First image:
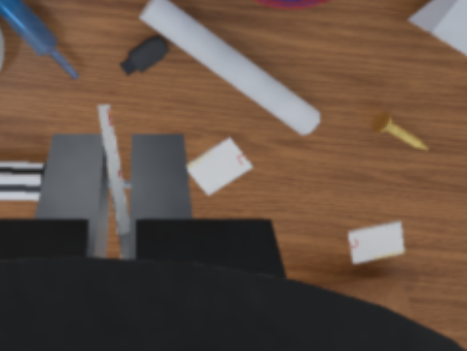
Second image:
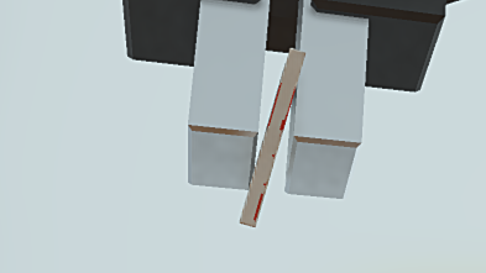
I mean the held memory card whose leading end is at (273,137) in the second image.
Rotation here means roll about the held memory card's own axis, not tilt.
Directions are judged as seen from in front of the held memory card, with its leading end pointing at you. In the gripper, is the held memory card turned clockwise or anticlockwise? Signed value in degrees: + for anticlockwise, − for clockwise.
-11
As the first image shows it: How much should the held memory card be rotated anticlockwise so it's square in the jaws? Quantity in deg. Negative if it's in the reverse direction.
-11
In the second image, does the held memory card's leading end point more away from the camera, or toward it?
Toward
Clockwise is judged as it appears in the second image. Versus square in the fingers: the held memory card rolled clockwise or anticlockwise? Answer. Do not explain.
Clockwise
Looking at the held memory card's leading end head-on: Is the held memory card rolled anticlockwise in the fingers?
No
